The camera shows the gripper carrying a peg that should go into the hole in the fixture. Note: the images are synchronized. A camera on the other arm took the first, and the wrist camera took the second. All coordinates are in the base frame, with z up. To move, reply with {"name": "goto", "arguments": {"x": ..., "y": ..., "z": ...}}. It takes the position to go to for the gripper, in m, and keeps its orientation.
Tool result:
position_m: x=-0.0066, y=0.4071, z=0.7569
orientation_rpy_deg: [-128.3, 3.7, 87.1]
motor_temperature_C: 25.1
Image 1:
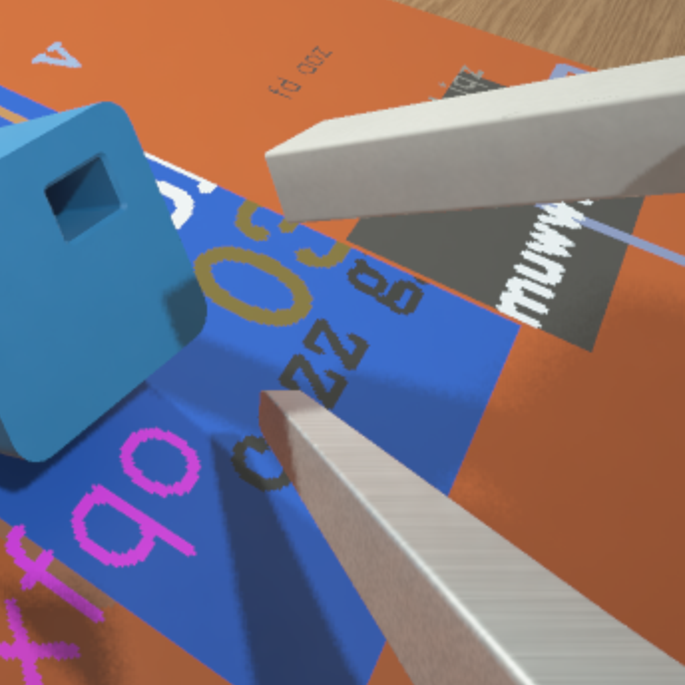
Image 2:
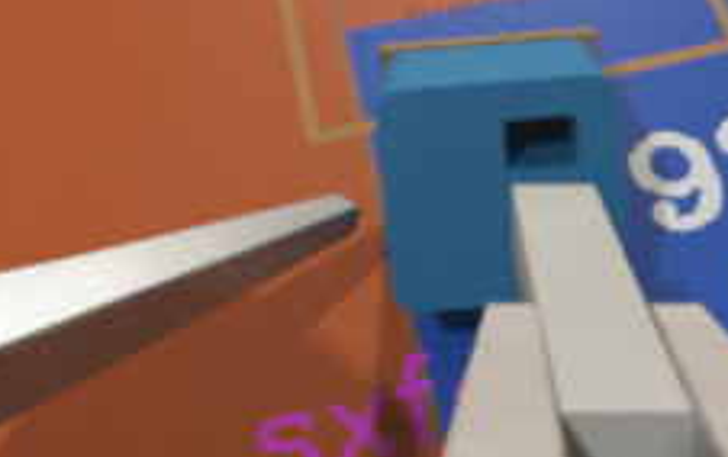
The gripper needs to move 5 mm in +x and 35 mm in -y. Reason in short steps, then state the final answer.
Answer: Now at x=-0.0066, y=0.4071, z=0.7569
Move by x=0.0050, y=-0.0350, z=0.0000
x: -0.0066 + 0.0050 = -0.0016
y: 0.4071 - 0.0350 = 0.3721
z: 0.7569 + 0.0000 = 0.7569
Answer: {"name": "goto", "arguments": {"x": -0.0016, "y": 0.3721, "z": 0.7569}}
